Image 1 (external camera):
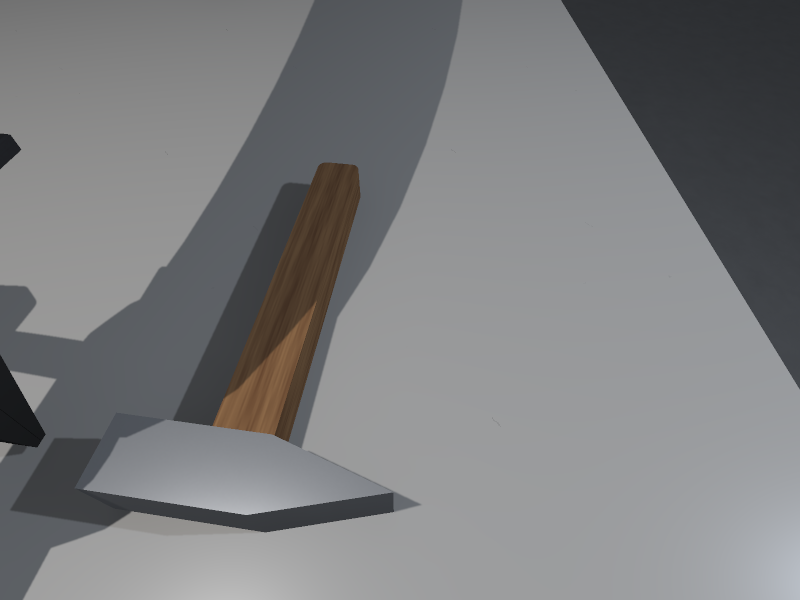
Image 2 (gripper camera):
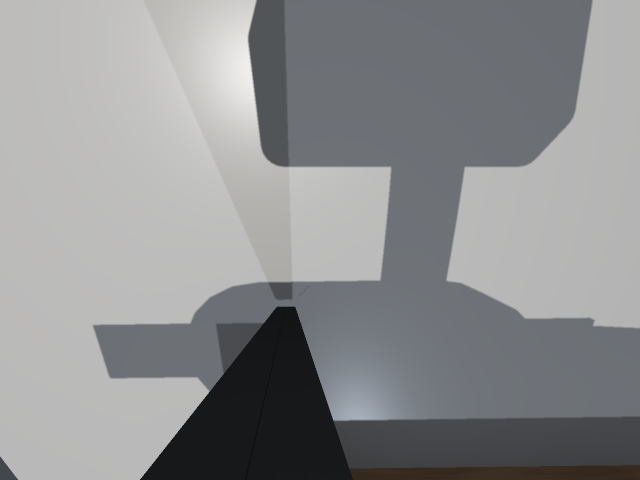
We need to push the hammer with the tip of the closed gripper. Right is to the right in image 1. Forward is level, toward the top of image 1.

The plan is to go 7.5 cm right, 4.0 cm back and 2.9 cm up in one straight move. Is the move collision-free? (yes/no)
no
